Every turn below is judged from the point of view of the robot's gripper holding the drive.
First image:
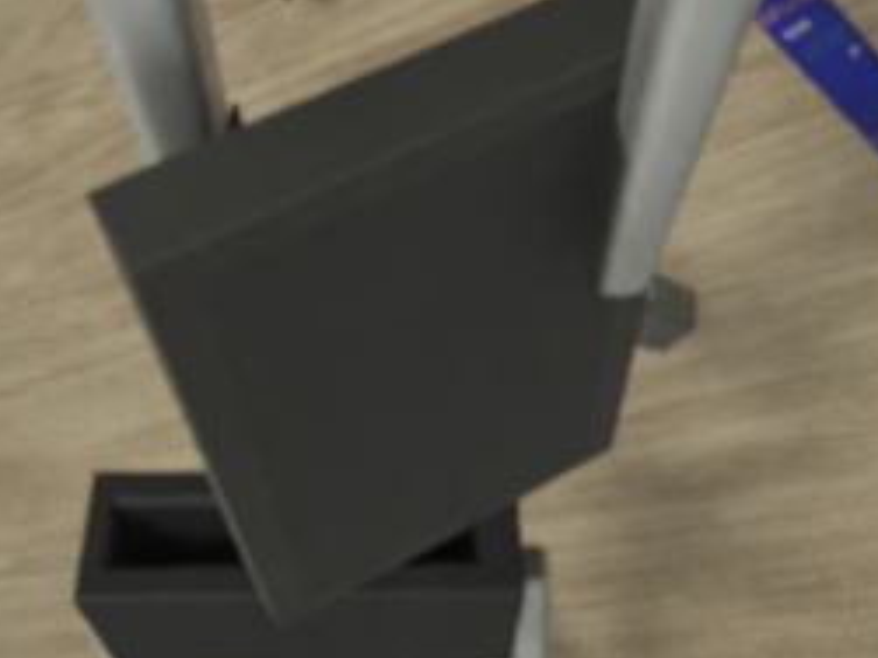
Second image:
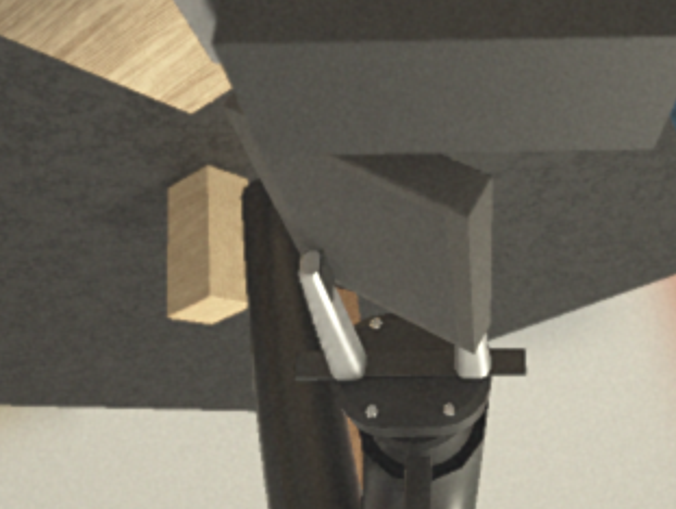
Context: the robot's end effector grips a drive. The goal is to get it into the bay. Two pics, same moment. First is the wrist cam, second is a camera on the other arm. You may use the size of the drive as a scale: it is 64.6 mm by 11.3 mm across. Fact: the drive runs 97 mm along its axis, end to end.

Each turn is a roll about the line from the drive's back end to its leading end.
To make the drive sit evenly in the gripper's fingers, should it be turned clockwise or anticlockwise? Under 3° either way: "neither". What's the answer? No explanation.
clockwise
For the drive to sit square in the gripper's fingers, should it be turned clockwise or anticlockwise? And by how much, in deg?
clockwise, 29°
